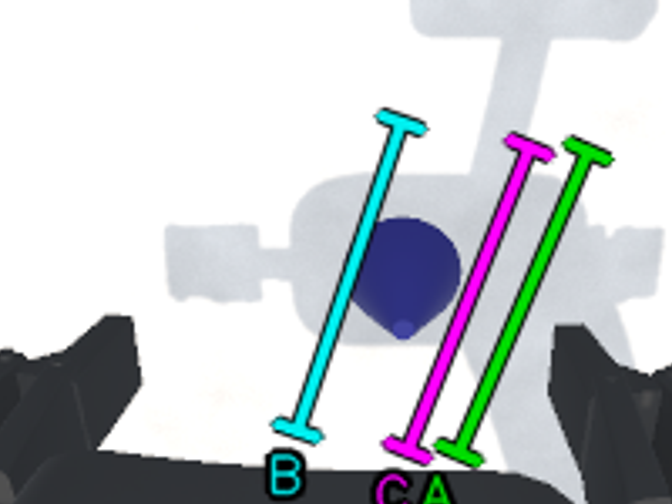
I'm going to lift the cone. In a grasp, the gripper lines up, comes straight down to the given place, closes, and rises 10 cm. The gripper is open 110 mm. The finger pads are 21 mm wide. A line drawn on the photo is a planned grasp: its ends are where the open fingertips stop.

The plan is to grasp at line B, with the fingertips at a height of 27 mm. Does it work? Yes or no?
No
